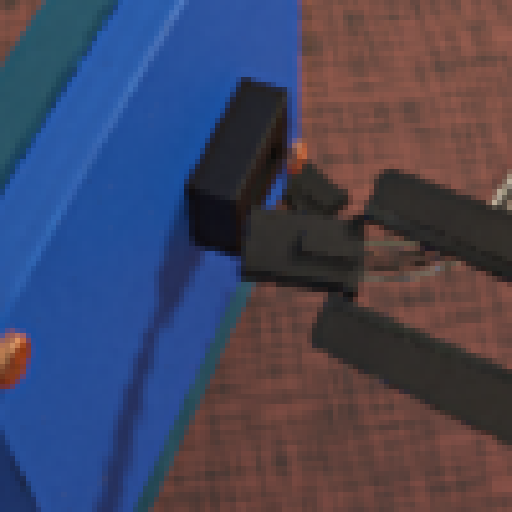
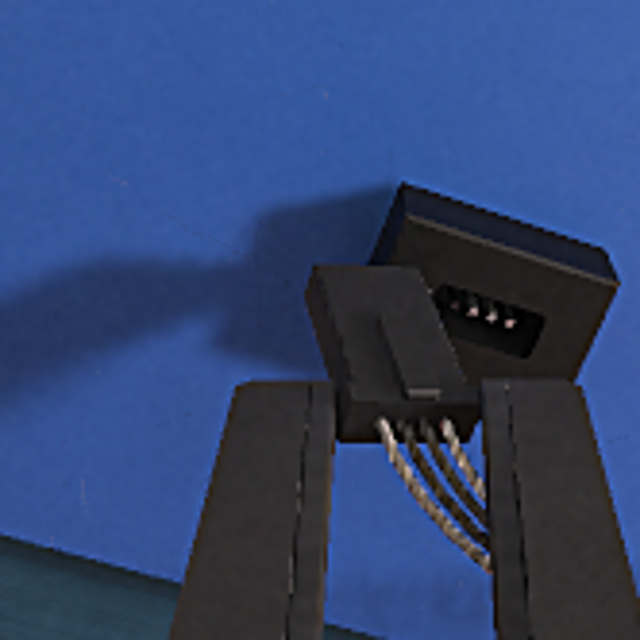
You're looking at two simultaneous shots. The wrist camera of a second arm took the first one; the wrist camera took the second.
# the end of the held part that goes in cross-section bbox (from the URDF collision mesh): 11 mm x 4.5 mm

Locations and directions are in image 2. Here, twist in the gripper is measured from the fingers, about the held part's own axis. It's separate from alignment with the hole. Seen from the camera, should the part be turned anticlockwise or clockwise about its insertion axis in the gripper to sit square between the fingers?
Anticlockwise
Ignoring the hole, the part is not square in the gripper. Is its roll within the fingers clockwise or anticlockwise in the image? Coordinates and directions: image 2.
Clockwise
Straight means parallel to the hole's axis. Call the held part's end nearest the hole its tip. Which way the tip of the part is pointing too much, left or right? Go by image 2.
It points too much to the left.
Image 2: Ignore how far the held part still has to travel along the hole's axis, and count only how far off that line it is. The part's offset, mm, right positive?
-11.3 mm
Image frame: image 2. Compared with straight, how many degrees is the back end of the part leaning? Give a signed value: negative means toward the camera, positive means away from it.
+17.8°
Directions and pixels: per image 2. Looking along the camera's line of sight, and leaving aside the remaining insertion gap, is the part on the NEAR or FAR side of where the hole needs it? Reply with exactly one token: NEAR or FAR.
NEAR
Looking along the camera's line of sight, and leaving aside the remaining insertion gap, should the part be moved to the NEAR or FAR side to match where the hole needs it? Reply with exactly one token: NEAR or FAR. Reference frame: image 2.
FAR
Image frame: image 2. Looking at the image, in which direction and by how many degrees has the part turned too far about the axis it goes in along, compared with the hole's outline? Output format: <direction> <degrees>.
counterclockwise 6.8
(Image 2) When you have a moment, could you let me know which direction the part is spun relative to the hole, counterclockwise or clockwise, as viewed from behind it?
Counterclockwise
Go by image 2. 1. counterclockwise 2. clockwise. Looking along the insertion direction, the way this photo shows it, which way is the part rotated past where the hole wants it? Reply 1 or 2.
1
